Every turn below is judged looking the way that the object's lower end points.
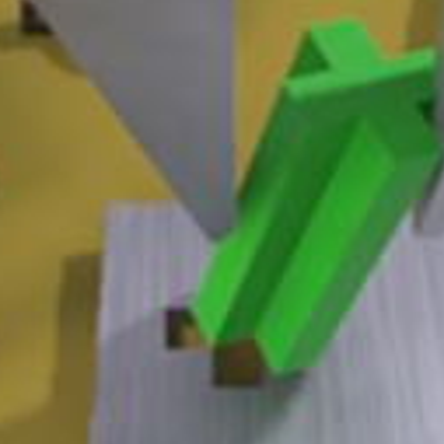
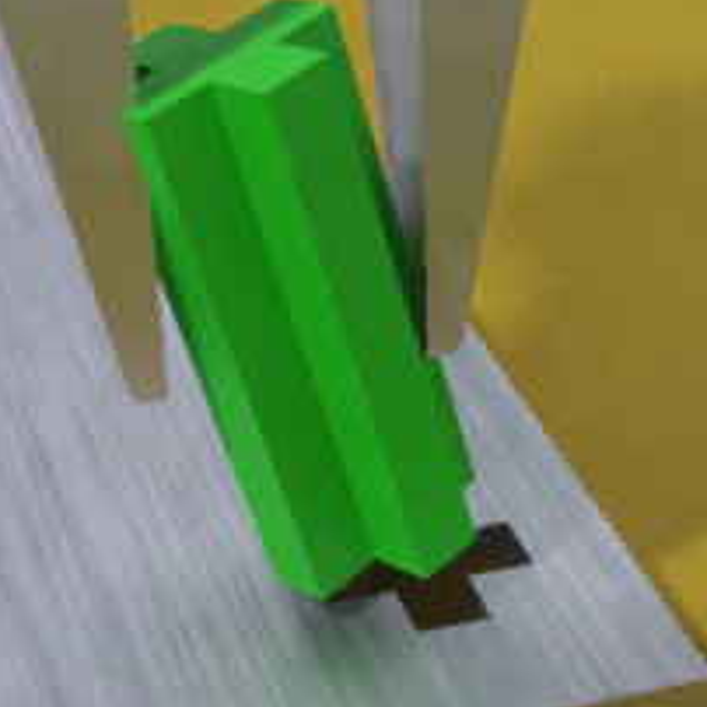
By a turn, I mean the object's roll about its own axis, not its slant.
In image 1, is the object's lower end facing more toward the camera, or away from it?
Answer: Away

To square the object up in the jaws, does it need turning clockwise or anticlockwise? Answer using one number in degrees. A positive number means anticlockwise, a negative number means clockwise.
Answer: -25.1
